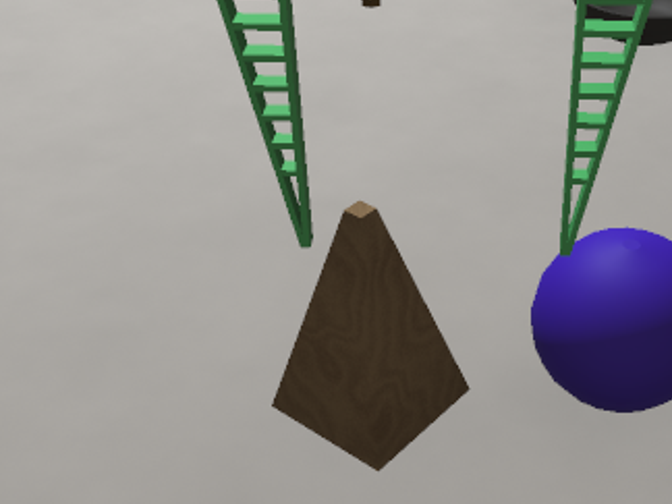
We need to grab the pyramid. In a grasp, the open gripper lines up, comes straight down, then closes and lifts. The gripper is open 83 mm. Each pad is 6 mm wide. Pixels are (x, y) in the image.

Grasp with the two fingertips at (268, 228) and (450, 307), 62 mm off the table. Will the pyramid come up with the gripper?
Yes.
